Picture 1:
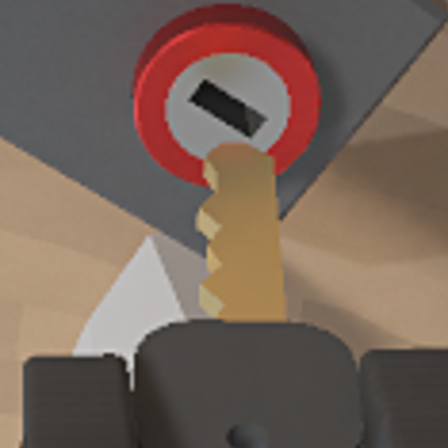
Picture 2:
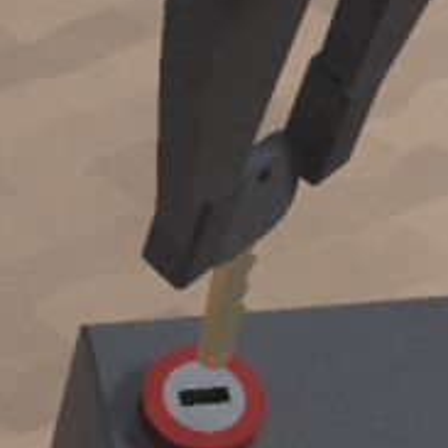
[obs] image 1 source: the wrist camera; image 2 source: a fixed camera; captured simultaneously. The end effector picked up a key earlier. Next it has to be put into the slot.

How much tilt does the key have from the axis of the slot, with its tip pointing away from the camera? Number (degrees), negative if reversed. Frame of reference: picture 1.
-5
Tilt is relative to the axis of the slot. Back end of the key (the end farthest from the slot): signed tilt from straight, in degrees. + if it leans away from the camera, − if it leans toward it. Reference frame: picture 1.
5°
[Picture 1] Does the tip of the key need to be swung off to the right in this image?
No.
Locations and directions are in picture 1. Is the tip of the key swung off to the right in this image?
Yes.
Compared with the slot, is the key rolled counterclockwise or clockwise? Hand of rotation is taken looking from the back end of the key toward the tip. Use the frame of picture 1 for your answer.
counterclockwise
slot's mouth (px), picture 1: (228, 109)
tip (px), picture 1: (233, 151)
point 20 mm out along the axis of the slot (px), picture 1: (240, 191)
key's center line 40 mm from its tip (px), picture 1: (244, 385)
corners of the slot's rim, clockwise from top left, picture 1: (204, 78), (268, 118), (250, 139), (187, 99)
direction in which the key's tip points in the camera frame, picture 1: [0.09, -0.59, 0.80]
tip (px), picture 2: (216, 362)
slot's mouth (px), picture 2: (204, 396)
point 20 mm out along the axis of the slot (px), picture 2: (223, 334)
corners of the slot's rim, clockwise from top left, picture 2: (176, 390), (227, 386), (231, 402), (180, 407)
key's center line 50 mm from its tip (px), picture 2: (254, 169)
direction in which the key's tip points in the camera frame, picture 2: [-0.06, 0.66, 0.75]
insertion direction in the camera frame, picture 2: [-0.10, 0.58, 0.81]
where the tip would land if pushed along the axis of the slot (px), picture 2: (205, 396)
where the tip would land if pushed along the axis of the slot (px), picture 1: (226, 108)
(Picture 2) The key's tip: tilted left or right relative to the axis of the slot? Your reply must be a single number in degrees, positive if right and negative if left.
4
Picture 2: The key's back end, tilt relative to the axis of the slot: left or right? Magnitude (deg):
left, 4°
